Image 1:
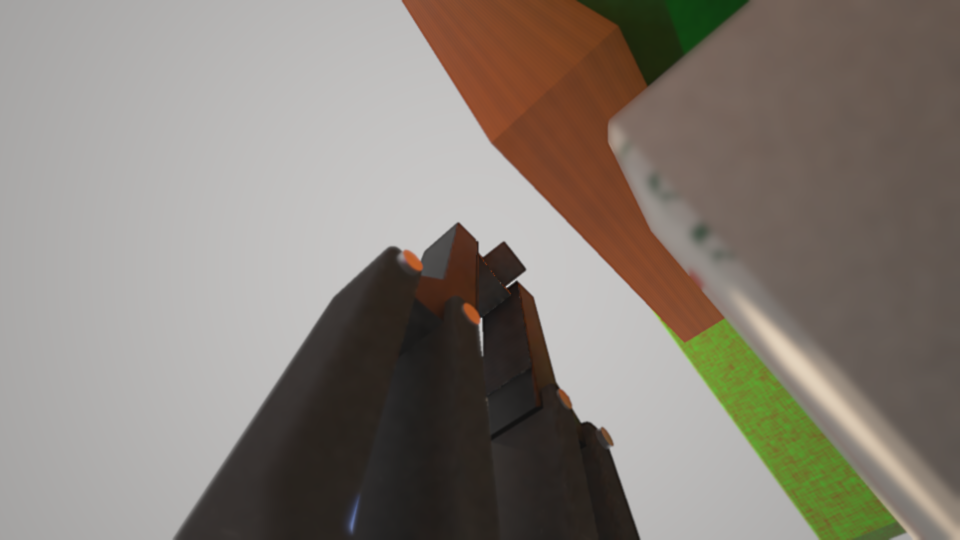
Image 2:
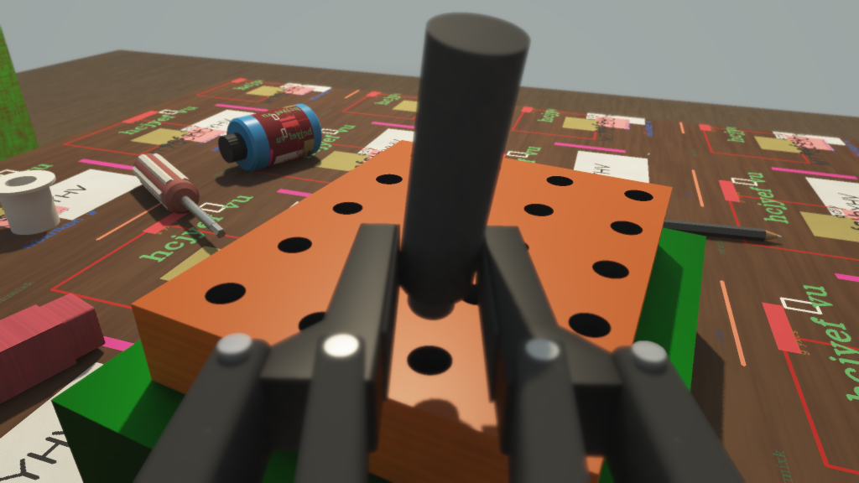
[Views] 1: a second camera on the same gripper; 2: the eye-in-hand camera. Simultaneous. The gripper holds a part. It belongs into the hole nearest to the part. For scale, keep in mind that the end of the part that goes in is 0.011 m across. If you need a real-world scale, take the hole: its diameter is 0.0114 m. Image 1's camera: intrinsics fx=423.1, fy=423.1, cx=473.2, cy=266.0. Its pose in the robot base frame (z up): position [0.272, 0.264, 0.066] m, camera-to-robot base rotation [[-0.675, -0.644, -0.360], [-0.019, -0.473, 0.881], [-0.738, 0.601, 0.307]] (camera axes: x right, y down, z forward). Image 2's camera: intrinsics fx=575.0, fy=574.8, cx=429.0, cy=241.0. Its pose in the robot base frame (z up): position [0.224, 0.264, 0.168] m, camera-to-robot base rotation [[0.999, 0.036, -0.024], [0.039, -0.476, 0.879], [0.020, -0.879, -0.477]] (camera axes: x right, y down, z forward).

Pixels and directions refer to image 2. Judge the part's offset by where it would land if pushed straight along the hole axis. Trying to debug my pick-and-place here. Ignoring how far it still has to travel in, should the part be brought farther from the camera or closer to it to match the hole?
Farther

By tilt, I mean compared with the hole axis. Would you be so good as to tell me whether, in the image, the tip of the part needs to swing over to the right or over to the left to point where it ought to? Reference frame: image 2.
It needs to swing 6° over to the right.

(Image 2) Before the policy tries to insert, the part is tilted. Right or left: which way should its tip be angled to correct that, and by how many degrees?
Right, 6 degrees

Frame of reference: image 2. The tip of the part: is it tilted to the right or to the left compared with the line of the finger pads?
left

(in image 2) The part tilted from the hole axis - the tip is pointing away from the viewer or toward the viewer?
away
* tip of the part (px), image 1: [515, 255]
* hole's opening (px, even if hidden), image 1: [565, 210]
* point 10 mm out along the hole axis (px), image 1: [537, 233]
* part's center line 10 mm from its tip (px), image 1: [488, 276]
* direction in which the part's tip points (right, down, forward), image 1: [0.78, -0.61, -0.07]
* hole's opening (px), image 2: [429, 359]
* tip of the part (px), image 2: [430, 302]
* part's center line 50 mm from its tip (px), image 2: [465, 106]
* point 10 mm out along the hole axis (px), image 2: [430, 327]
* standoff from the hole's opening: 18.7 mm
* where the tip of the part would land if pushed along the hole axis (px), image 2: [429, 366]
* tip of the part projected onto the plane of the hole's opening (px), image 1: [567, 213]

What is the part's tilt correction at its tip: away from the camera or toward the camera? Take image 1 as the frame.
The tip needs 14° toward the camera.

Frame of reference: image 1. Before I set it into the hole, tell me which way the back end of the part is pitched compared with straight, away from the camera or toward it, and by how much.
Toward the camera by 14°
